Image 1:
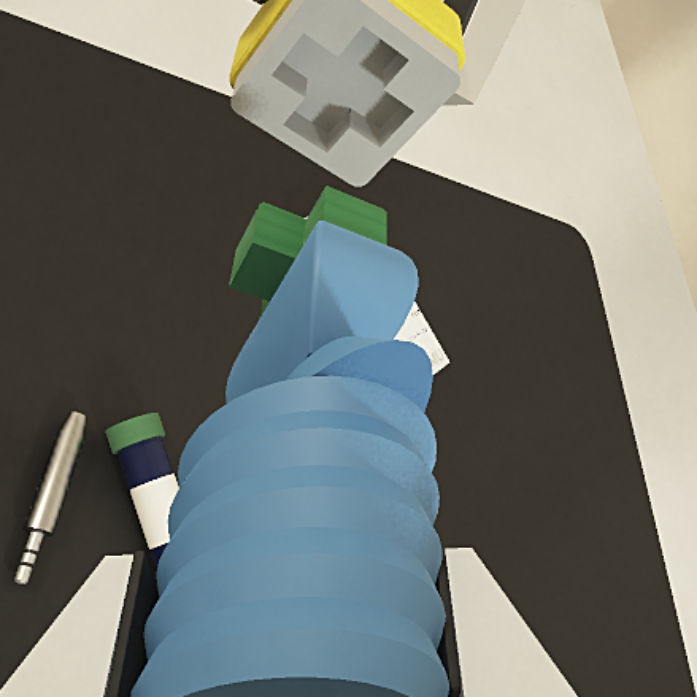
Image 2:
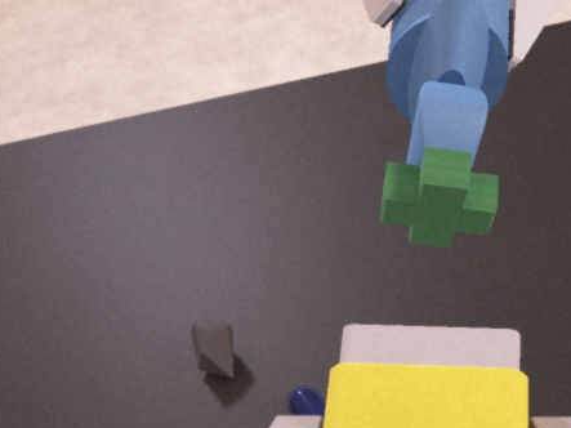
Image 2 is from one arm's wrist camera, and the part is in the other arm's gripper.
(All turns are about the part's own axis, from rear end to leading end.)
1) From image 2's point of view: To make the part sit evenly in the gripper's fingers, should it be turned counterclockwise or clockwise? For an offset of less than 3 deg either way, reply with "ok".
clockwise

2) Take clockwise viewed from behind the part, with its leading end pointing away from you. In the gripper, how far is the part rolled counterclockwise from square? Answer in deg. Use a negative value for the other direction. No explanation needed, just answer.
-26

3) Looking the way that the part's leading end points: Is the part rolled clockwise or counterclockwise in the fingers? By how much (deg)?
26 deg clockwise

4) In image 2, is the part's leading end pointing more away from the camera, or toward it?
toward
